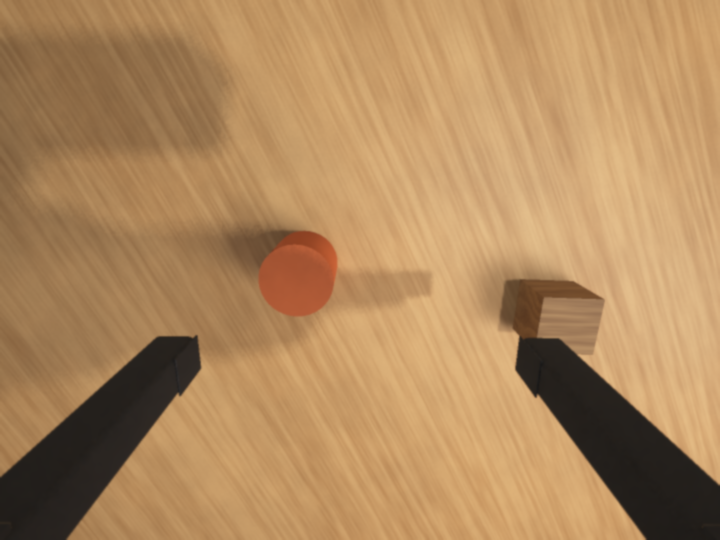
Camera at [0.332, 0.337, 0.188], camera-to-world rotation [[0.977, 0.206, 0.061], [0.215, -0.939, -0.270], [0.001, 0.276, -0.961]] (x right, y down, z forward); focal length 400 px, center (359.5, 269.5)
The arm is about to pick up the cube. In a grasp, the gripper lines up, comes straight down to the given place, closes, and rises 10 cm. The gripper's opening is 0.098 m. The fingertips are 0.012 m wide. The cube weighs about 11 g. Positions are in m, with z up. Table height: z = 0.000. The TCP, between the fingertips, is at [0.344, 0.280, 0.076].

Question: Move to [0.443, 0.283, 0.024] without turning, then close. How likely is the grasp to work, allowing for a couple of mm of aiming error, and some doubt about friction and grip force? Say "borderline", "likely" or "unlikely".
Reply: borderline
